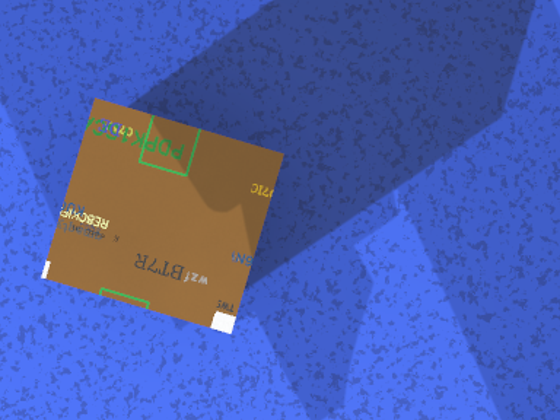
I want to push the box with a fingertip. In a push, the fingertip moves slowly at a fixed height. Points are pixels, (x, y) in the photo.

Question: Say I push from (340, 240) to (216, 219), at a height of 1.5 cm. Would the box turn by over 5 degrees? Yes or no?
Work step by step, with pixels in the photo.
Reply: In the photo, it goes mostly left.
The center of mass is at (166, 212).
The push's line passes through the center of mass.
Pushing left, through the center of mass, slides it with almost no turn.
Answer: No
